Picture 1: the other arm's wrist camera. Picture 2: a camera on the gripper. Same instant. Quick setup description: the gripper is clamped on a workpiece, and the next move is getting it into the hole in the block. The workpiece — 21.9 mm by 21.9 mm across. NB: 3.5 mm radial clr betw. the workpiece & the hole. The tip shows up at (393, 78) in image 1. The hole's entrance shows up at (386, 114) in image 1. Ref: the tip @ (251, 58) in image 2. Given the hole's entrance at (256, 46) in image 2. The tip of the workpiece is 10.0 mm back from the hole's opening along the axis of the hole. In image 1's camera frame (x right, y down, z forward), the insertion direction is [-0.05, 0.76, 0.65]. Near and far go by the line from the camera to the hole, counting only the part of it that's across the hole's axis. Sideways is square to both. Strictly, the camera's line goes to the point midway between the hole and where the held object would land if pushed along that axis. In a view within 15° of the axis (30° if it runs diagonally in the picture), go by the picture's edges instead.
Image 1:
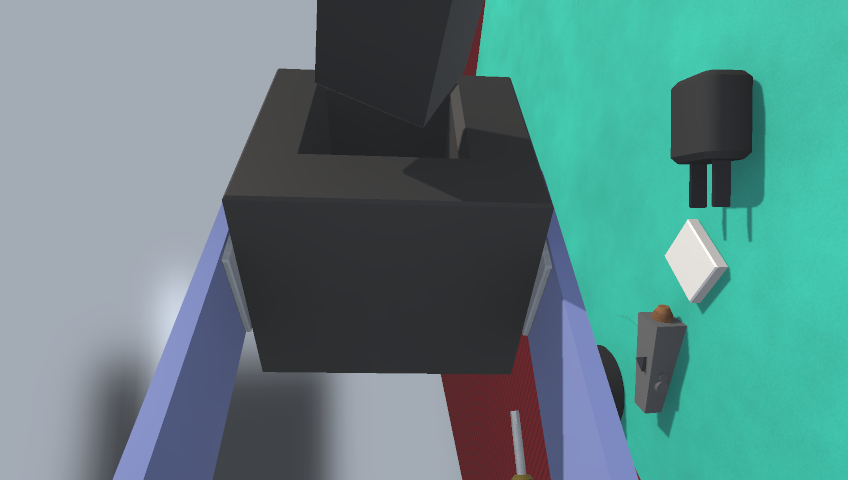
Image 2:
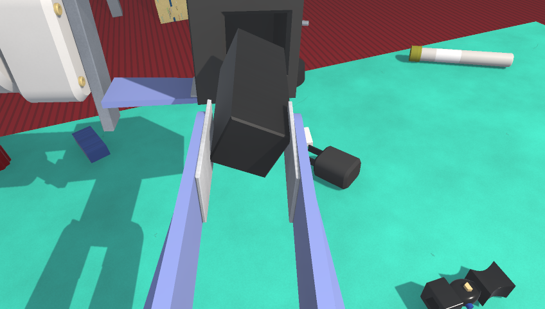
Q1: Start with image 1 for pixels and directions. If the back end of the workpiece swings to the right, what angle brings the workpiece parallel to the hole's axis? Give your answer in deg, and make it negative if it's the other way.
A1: -7
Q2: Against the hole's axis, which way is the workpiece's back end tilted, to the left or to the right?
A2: right
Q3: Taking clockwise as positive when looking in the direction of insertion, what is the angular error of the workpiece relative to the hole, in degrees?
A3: 23°
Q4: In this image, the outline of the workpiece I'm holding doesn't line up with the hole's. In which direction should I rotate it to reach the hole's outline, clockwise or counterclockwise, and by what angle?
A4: Counterclockwise, 23°.
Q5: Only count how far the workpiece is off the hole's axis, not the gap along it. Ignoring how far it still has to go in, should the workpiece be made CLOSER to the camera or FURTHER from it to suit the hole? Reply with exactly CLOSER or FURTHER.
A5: FURTHER
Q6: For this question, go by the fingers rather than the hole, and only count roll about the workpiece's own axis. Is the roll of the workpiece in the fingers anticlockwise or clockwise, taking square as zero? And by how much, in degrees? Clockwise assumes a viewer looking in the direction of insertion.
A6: clockwise, 23°
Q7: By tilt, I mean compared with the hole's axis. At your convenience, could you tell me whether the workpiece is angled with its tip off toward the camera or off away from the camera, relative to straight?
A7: Away
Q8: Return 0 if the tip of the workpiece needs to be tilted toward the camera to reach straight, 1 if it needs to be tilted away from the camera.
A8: 0
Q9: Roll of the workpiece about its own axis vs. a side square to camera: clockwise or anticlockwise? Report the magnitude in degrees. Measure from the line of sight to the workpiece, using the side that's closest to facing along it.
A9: clockwise, 20°
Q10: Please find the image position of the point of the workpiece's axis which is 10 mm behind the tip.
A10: (400, 31)
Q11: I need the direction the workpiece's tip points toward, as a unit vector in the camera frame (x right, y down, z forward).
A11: [-0.18, 0.62, 0.76]
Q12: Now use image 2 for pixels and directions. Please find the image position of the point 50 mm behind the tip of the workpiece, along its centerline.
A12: (249, 131)
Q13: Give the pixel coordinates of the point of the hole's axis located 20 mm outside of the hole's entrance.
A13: (264, 64)
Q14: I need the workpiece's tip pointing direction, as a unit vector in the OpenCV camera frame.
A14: [-0.03, -0.71, 0.70]
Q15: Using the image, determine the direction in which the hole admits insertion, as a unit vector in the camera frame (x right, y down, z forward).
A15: [-0.21, -0.61, 0.76]
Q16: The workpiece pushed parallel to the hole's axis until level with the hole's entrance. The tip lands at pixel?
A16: (248, 49)
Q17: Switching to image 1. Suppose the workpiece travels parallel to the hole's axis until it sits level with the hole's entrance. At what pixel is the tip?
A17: (392, 124)
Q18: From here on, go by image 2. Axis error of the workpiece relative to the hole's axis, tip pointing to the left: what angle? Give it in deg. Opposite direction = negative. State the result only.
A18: -12
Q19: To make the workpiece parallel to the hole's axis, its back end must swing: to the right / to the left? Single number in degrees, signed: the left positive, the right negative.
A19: -12
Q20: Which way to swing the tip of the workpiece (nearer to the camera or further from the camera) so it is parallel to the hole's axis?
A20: further
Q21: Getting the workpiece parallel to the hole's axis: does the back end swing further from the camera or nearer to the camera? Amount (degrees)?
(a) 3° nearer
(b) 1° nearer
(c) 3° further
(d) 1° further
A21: a
